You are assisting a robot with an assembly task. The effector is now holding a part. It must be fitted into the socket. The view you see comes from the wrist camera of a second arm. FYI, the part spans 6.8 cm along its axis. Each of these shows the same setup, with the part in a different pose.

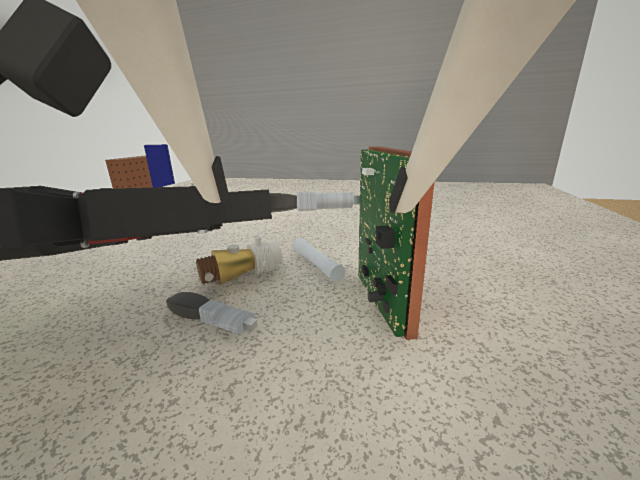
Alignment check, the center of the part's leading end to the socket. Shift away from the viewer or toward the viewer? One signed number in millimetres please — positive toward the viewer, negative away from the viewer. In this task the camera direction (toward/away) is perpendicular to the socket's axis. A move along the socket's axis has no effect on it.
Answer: 17.6

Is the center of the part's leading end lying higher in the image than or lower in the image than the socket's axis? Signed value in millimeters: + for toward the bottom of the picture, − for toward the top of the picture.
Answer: -21.7

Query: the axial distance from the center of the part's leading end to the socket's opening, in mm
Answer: 3.6

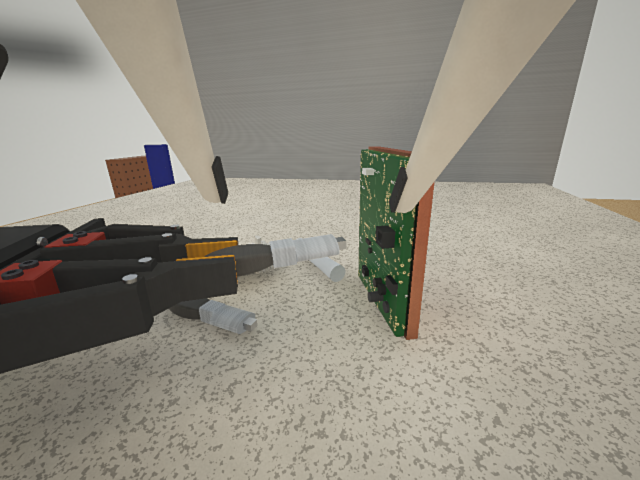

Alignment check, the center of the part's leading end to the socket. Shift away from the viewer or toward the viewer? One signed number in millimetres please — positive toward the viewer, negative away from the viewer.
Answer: -4.2

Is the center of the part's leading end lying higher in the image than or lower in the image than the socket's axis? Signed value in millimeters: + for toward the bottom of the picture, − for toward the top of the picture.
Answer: 1.3

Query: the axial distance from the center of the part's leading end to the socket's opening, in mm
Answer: 20.1

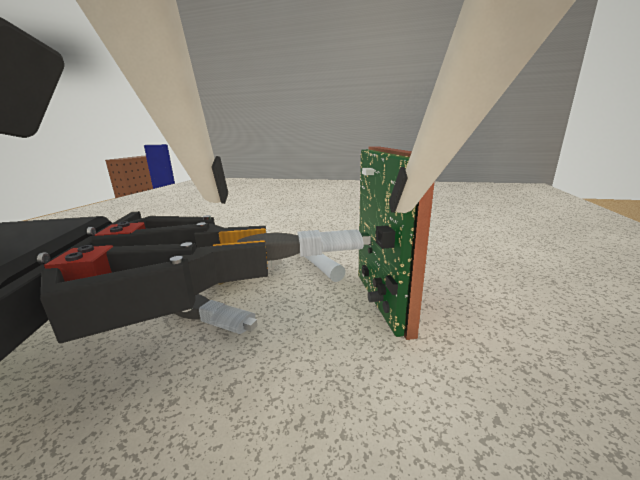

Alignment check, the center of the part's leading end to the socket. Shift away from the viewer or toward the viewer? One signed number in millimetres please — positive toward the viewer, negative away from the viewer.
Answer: 0.0

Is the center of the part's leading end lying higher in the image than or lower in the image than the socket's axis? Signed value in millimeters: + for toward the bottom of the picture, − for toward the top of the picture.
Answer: 0.0

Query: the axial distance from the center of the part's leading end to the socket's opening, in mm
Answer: 5.8

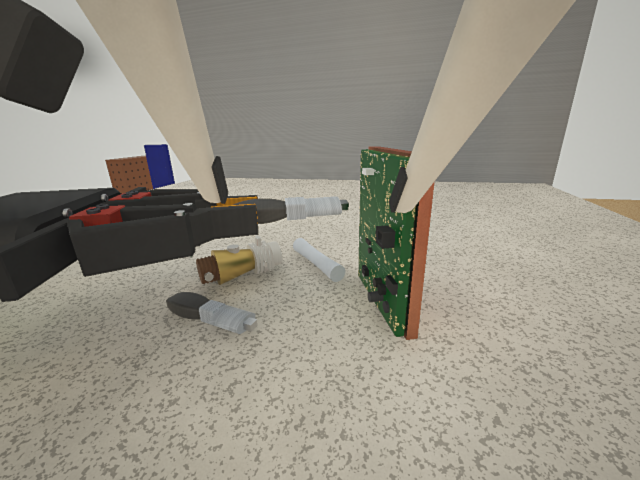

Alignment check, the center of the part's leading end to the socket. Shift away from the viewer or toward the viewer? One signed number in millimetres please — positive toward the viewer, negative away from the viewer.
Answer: 23.7

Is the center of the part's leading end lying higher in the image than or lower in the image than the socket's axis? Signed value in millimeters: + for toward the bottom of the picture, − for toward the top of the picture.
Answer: -19.9

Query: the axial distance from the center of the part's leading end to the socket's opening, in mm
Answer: 10.2
